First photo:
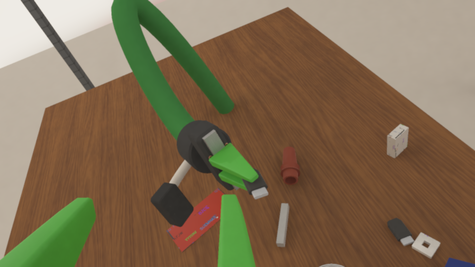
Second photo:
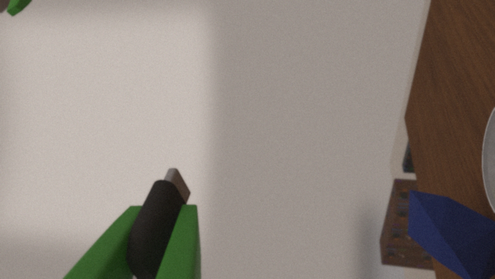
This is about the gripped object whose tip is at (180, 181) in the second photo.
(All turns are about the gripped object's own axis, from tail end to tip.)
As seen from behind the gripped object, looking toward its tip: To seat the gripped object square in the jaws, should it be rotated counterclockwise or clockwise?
Clockwise
